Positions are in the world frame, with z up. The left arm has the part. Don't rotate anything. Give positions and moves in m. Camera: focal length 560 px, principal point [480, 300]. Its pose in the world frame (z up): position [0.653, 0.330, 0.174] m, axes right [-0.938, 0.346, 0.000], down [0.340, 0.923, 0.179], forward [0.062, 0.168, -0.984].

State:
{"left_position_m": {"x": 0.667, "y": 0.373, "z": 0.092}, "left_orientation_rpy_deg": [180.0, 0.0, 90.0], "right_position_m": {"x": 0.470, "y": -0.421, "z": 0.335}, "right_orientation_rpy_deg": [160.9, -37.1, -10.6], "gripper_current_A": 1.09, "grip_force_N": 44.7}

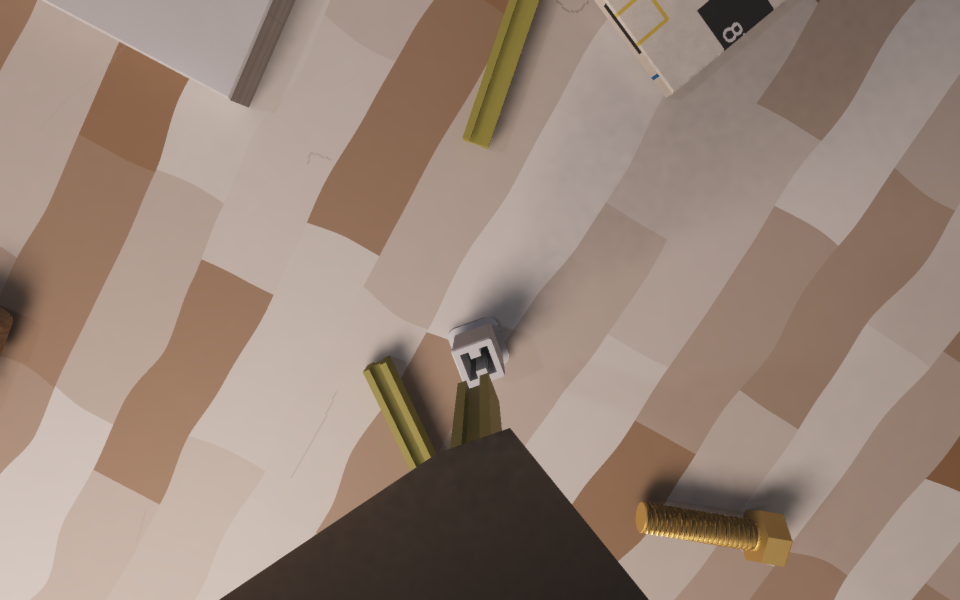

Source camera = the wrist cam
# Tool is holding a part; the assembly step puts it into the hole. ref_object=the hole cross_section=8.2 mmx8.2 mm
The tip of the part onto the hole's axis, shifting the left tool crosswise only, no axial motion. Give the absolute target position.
{"x": 0.667, "y": 0.373, "z": 0.092}
